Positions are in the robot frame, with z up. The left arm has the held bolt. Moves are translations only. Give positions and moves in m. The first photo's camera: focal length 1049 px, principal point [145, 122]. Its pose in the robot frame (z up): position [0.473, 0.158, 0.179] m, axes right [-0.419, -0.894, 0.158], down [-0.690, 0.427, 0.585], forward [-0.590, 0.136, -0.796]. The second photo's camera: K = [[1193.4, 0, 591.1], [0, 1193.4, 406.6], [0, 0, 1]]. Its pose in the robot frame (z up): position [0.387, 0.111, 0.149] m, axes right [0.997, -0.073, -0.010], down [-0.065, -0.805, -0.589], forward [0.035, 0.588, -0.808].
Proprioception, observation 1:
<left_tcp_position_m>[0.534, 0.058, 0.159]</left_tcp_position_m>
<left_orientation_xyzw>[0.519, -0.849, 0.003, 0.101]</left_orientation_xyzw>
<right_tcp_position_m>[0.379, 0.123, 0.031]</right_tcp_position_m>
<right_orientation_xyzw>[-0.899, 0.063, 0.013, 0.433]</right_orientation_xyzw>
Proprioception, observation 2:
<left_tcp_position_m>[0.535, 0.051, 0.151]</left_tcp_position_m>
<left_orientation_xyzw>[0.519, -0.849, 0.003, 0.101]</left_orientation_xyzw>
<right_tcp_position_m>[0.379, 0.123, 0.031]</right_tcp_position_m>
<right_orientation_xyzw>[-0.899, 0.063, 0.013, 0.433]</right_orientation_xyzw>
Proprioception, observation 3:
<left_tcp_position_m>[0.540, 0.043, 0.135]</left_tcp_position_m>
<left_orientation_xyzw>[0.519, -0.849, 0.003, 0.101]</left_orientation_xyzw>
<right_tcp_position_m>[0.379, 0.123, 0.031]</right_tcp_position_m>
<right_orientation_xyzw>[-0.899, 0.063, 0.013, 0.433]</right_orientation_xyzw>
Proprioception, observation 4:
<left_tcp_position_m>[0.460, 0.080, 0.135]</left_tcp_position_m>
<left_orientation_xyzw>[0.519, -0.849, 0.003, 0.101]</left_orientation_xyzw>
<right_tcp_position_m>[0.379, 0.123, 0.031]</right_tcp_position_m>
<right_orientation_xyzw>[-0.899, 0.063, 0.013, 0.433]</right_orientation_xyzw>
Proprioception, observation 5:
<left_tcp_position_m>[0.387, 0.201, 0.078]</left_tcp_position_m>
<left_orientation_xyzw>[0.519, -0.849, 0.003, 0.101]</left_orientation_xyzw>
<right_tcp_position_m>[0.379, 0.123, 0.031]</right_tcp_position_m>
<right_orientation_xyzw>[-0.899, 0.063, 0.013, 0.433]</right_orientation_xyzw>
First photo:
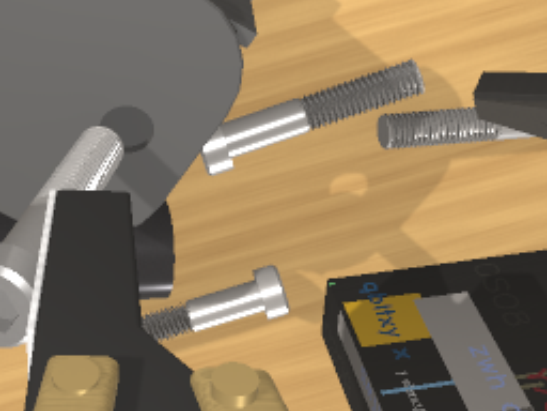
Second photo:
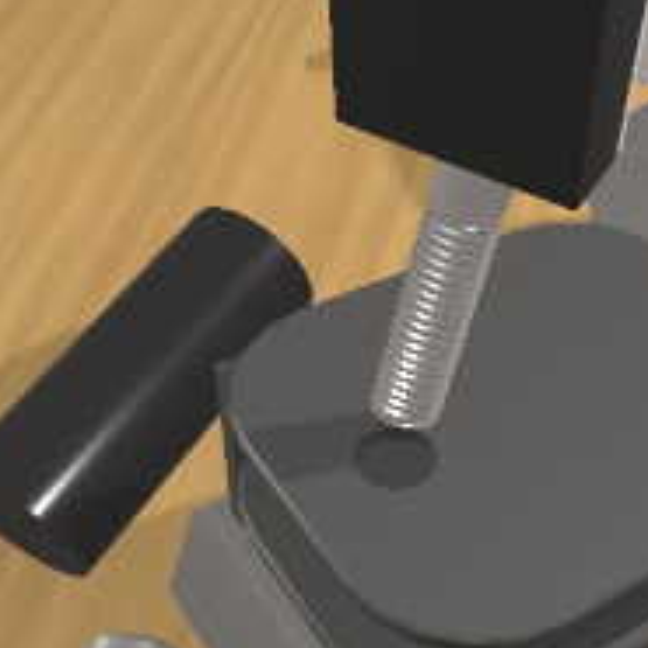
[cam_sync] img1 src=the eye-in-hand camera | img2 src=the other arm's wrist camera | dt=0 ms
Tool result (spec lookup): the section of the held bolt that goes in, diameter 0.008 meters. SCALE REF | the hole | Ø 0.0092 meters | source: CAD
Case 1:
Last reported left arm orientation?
[0.519, -0.849, 0.003, 0.101]
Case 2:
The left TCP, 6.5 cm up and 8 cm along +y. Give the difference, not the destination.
[0.000, 0.080, 0.065]
